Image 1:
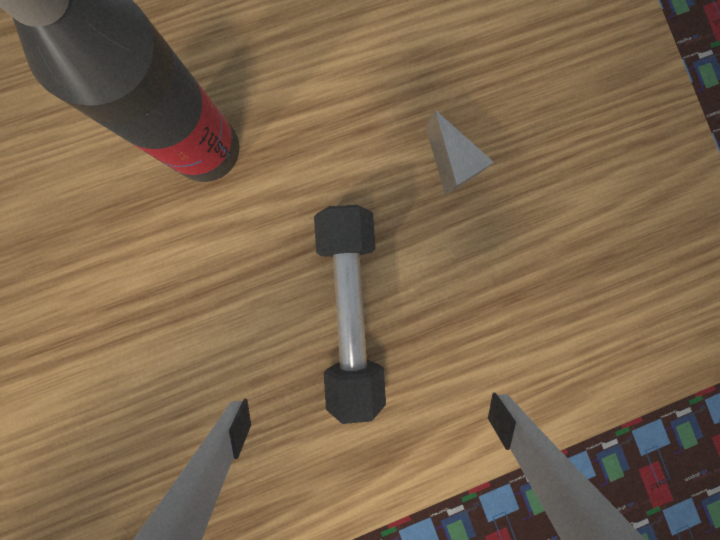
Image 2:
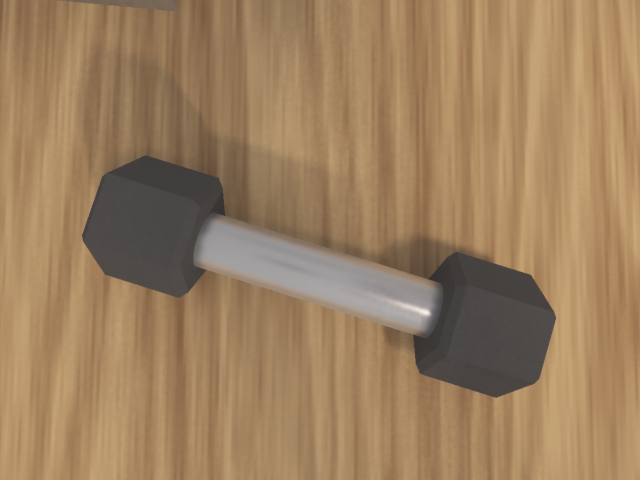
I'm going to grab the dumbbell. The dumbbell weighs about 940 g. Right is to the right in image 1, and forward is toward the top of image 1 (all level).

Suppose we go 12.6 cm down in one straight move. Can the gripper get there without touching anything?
Yes
